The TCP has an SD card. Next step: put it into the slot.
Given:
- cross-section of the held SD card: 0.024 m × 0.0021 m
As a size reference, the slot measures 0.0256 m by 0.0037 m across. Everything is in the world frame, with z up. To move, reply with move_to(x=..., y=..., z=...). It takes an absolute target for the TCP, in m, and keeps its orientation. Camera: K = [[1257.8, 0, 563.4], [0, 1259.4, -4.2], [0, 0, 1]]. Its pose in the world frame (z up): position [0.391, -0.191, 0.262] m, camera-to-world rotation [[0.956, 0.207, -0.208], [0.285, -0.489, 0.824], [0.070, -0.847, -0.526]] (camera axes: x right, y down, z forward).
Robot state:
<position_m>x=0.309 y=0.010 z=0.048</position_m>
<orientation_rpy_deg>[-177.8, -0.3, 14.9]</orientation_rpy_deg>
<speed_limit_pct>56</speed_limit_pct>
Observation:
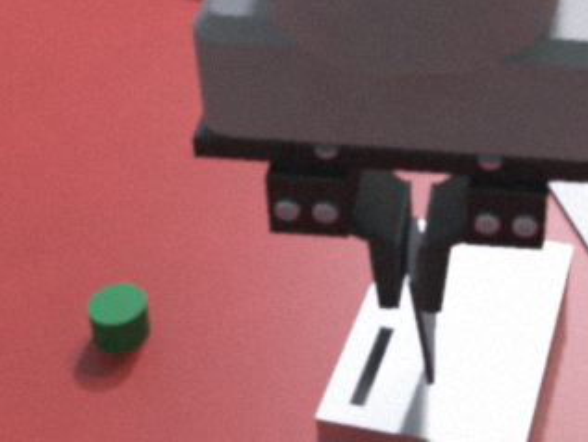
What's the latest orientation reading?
[-177.8, -0.3, 14.9]
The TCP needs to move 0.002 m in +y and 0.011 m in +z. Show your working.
Now at x=0.309 y=0.010 z=0.048
Move by x=0.000 y=0.002 z=0.011
x: 0.309 + 0.000 = 0.309
y: 0.010 + 0.002 = 0.012
z: 0.048 + 0.011 = 0.059
=> move_to(x=0.309, y=0.012, z=0.059)
